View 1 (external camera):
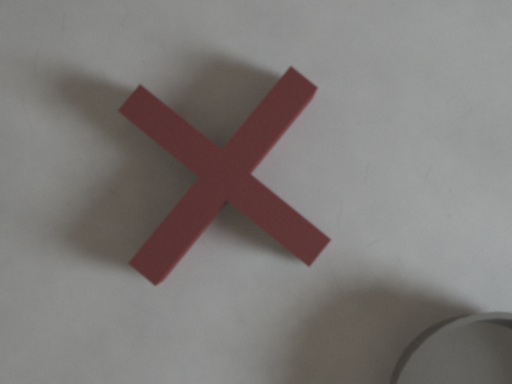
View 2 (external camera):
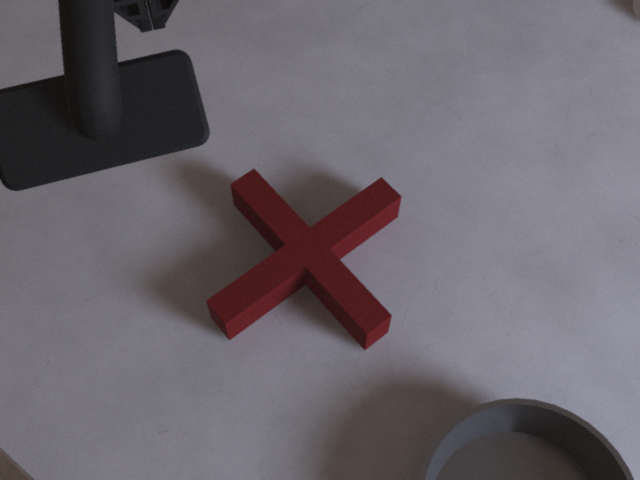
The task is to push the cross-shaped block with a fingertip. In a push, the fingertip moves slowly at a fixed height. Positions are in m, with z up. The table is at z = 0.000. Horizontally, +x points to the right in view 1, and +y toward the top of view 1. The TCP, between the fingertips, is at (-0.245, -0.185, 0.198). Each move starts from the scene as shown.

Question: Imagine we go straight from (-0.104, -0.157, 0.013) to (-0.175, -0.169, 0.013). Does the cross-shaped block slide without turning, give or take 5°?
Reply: No

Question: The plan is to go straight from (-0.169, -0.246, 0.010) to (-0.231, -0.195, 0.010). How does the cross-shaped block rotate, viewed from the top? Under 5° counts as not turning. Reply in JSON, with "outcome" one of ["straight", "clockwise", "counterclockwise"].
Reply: {"outcome": "clockwise"}

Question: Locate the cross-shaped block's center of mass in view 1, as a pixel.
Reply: (225, 176)

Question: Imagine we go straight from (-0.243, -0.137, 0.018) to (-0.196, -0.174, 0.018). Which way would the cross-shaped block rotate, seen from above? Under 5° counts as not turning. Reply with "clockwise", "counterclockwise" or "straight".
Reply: straight

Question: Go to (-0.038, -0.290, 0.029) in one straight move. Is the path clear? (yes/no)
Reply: yes
